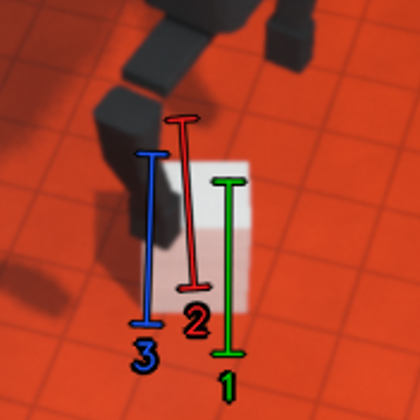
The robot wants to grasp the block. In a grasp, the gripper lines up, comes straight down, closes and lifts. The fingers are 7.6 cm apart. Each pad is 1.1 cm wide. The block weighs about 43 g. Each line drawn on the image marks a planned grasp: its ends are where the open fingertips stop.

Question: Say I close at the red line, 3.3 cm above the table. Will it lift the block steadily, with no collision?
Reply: Yes
